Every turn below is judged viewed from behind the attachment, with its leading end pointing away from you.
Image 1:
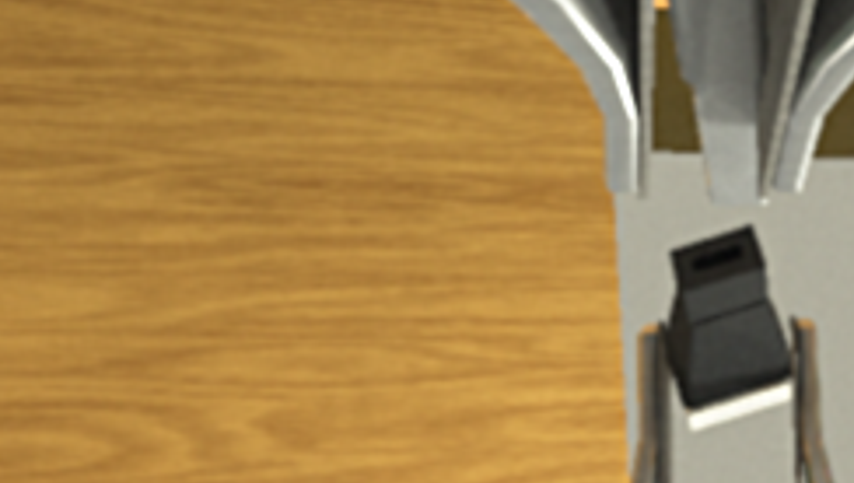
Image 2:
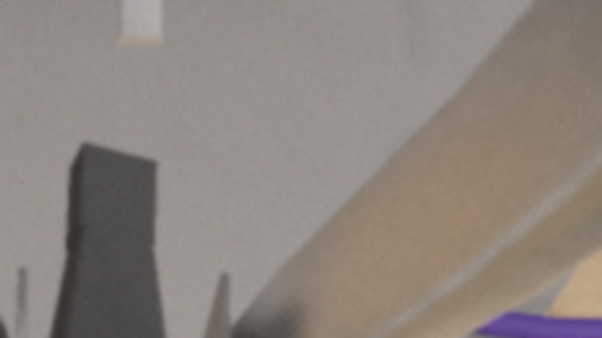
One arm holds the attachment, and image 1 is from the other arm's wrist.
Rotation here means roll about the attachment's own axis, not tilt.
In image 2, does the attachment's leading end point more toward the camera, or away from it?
away
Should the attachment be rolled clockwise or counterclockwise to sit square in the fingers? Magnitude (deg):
16.7 degrees counterclockwise
